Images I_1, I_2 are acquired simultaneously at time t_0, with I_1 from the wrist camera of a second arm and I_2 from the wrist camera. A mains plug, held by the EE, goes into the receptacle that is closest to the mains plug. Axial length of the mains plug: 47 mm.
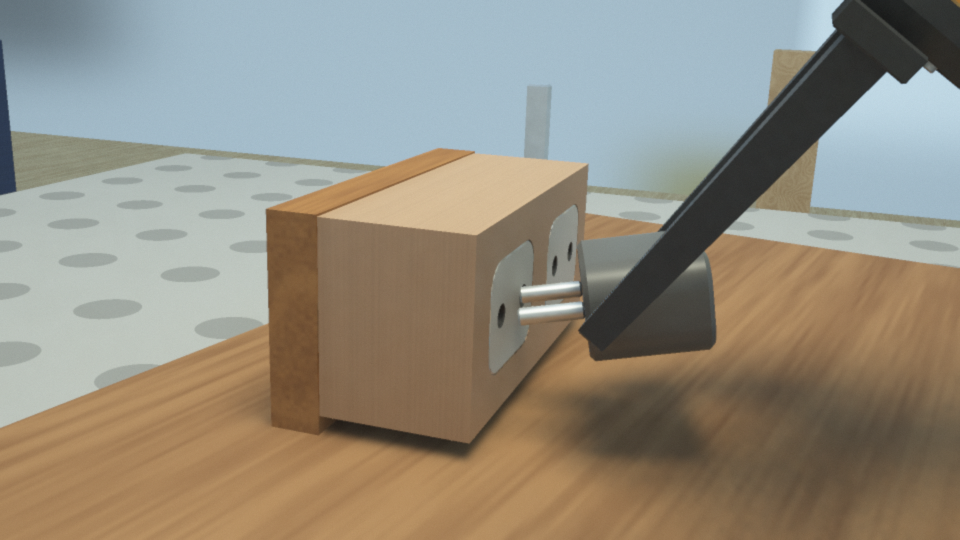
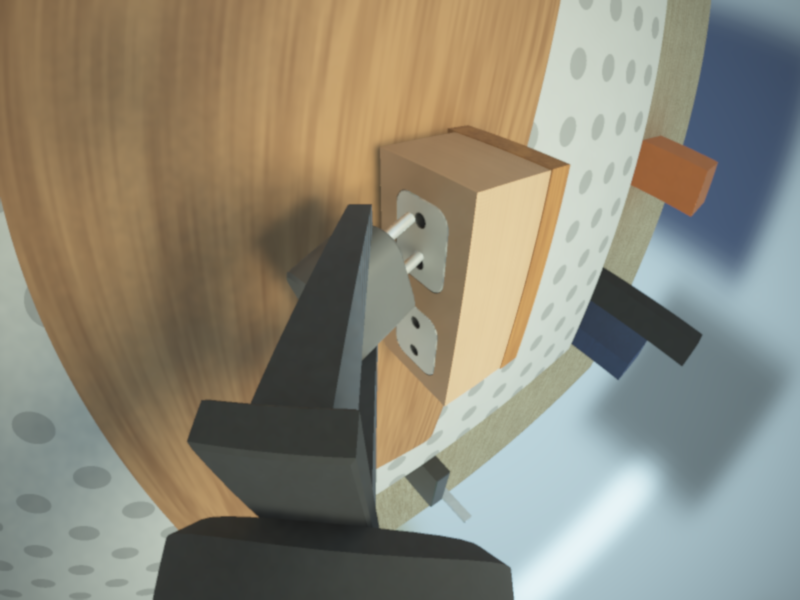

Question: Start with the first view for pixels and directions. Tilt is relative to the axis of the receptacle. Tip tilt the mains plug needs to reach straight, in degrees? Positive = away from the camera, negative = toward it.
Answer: +12°

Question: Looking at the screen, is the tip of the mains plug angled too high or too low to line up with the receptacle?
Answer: Too low

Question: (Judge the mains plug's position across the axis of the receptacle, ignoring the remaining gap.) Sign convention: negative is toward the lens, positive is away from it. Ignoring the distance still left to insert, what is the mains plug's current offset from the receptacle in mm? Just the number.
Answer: -5

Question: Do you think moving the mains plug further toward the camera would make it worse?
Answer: Yes

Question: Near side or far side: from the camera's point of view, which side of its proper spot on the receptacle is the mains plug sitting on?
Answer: Near side
